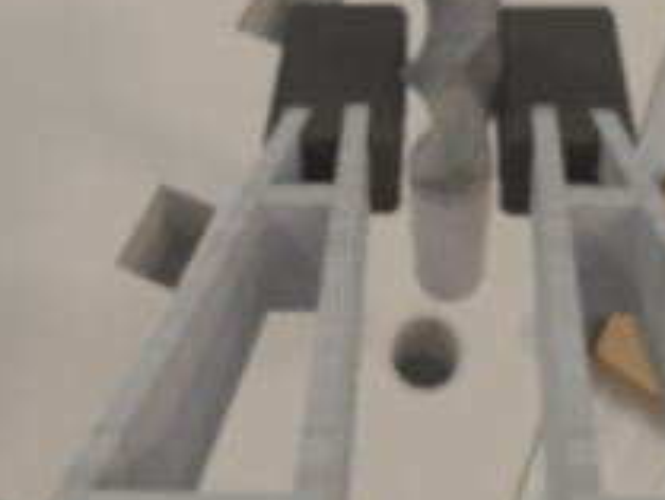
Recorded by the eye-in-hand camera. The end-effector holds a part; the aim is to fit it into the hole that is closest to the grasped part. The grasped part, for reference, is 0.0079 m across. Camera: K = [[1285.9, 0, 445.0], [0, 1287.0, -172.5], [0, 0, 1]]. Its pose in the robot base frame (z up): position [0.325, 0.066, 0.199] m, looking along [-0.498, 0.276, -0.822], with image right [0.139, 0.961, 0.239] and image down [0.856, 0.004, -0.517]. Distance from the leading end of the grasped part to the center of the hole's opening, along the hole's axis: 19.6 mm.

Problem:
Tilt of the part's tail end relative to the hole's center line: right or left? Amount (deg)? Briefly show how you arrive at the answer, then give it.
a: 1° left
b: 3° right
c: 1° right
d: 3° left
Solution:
Leading end at (449, 268)
50 mm back along its center line: (450, 85)
If it were straight, that would be at (482, 65)
The difference has a component of 28.5 px left
At about 12.62 px/mm, that's 28.5 / 12.62 = 2.3 mm
Its tail end leans asin(2.3 / 50) = 3° that way, so its leading end points right
Final answer: d

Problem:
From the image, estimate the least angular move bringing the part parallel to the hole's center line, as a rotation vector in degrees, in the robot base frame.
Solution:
[-3, -2, -1]

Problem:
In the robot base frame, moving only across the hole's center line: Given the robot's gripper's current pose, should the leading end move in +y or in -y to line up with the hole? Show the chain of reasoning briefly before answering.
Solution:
Move right ≈ -1.2 mm, along [0.29, 0.94, 0.20]
Move away from the camera ≈ -3.9 mm, along [-0.95, 0.31, -0.05]
y: -1.2 × 0.94 + -3.9 × 0.31 = -2.3 mm
Final answer: -y

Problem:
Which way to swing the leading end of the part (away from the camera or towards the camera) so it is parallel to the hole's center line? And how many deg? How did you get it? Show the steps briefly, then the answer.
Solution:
If it were straight, the part would be seen about 18° from end-on
It's seen about 16° from end-on
Its tail end leans 18 - 16 = 2° towards the camera, so its leading end points away from the camera
Final answer: towards, 2°

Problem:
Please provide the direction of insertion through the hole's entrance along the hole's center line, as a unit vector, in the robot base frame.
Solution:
[0.11, 0.17, -0.98]

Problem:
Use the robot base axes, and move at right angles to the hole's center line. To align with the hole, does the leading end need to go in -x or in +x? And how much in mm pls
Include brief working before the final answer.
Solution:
Move right ≈ -1.2 mm, along [0.29, 0.94, 0.20]
Move away from the camera ≈ -3.9 mm, along [-0.95, 0.31, -0.05]
x: -1.2 × 0.29 + -3.9 × -0.95 = 3.4 mm
Final answer: +x, 3.4 mm

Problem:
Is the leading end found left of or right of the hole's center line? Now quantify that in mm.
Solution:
right, 1.2 mm

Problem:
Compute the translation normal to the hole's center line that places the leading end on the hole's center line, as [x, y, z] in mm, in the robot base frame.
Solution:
[3.4, -2.3, -0.1]

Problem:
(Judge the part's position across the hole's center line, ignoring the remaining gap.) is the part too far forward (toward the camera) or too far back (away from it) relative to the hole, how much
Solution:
too far back, 3.9 mm

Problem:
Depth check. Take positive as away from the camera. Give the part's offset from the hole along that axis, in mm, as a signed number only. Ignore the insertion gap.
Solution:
+3.9

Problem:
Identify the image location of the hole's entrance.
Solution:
(426, 350)

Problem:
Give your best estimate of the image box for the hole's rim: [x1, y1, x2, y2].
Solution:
[390, 314, 461, 388]

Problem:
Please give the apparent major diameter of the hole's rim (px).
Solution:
74 px

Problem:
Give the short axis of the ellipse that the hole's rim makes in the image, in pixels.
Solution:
70 px

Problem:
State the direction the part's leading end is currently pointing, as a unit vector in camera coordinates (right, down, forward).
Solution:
[0.00, 0.57, 0.82]

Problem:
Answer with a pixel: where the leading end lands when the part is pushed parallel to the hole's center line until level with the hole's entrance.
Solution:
(440, 319)
